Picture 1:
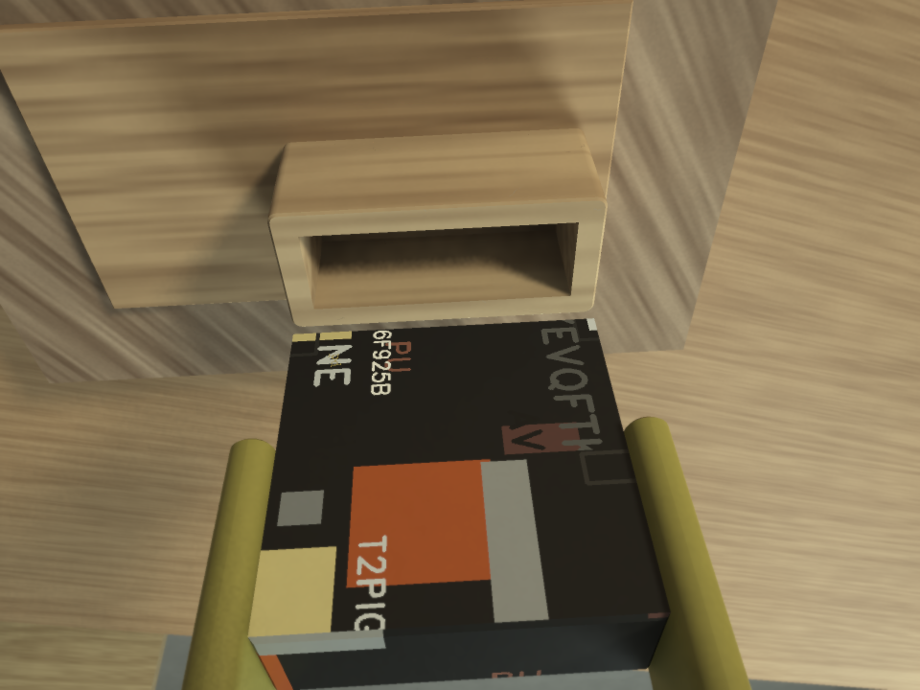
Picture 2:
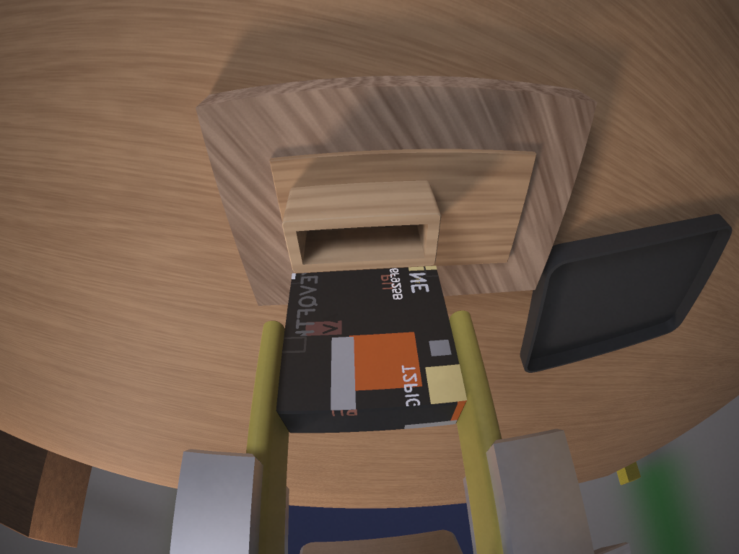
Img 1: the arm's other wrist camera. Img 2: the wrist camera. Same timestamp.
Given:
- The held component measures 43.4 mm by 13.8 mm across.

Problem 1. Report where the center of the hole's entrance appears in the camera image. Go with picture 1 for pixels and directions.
(440, 267)
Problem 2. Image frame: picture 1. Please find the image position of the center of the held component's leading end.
(445, 356)
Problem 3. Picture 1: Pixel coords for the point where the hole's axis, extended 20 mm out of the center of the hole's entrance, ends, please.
(445, 352)
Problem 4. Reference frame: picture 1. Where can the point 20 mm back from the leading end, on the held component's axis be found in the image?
(451, 465)
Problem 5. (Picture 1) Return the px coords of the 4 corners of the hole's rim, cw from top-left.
(297, 236), (578, 222), (570, 295), (313, 309)
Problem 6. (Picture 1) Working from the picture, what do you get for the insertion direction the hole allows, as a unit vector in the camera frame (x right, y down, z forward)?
[-0.05, -0.71, 0.70]
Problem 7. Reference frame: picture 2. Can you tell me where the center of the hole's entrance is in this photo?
(362, 244)
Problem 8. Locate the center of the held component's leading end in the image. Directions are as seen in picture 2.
(364, 284)
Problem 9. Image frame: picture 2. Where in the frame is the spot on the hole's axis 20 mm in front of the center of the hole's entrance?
(365, 286)
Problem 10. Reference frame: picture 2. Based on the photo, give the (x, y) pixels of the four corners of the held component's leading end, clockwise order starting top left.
(294, 273), (433, 265), (429, 293), (301, 300)
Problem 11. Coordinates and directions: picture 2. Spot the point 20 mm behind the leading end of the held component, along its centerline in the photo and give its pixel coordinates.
(367, 336)
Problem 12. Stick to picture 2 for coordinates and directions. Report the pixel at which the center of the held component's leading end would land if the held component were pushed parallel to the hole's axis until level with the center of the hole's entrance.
(362, 242)
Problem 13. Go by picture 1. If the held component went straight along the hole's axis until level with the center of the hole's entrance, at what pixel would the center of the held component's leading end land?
(441, 271)
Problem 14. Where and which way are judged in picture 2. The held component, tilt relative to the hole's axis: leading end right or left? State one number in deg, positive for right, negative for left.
0
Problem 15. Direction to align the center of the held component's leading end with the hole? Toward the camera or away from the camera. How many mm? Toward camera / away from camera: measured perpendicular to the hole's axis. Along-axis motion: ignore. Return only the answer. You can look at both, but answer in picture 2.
Away, 0.9 mm
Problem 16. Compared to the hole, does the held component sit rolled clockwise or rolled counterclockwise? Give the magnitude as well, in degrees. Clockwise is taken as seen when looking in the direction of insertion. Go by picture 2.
0°
